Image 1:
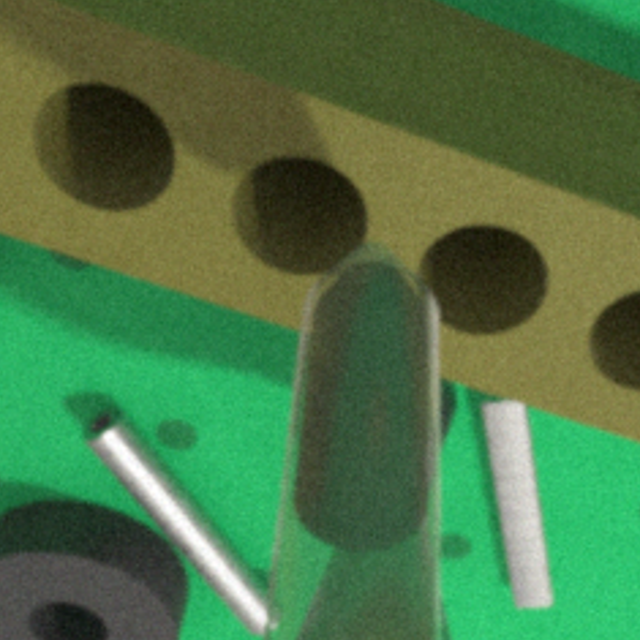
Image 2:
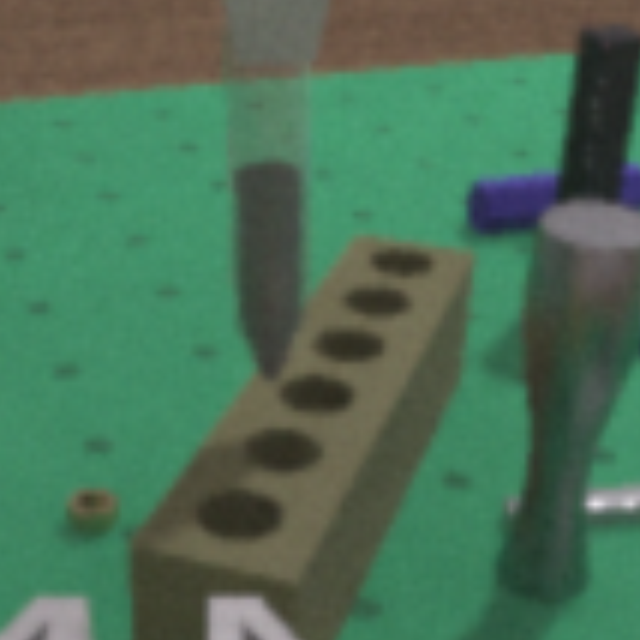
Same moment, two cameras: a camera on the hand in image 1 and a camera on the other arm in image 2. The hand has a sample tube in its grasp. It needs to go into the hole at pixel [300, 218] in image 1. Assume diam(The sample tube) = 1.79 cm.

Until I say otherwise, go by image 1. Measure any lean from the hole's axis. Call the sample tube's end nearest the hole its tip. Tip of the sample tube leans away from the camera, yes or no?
Yes

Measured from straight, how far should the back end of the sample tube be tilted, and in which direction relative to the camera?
3°, away from the camera

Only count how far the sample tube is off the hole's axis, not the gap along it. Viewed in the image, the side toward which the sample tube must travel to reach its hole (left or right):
Left

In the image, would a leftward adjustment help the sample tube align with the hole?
Yes

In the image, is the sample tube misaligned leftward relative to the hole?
No

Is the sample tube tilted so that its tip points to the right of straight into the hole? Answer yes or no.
no

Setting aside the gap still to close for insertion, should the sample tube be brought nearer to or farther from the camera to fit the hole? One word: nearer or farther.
farther
